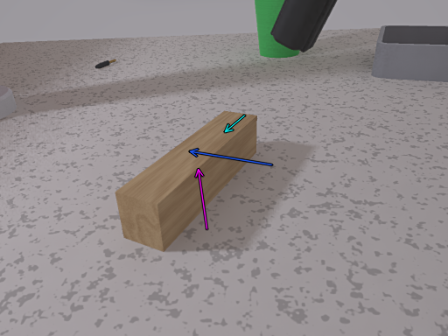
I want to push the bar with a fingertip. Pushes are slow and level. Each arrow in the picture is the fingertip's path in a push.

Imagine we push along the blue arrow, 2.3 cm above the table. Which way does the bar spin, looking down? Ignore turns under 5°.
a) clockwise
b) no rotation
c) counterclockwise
c
